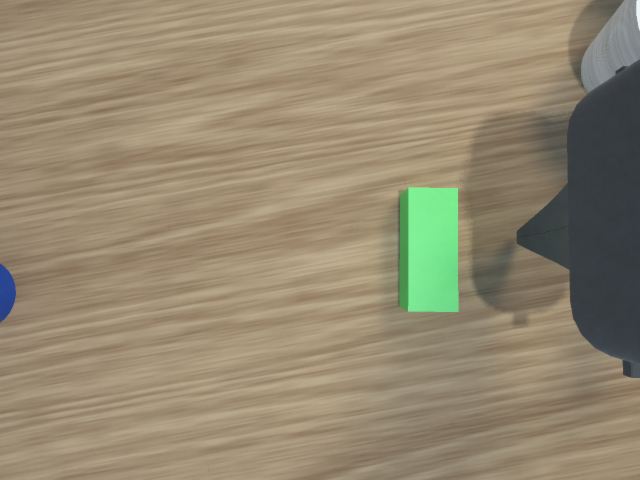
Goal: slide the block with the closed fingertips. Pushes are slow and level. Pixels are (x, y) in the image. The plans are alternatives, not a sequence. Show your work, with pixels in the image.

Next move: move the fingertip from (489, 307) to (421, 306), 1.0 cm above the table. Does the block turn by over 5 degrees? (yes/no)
Center of mass: (427, 250)
Looking along the push, its line passes 3.5 cm left of the center of mass.
Pushing on the left turns it clockwise.
Answer: yes

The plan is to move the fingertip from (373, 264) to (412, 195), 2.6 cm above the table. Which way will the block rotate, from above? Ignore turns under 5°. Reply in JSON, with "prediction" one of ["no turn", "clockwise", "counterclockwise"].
Center of mass: (427, 250)
Looking along the push, its line passes 2.6 cm left of the center of mass.
Pushing on the left turns it clockwise.
Answer: {"prediction": "clockwise"}

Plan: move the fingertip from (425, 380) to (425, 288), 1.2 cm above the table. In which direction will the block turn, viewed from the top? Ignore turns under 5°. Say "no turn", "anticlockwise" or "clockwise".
Center of mass: (427, 250)
The line of the push goes through the center of mass.
That leaves almost no lever to turn it.
Answer: no turn
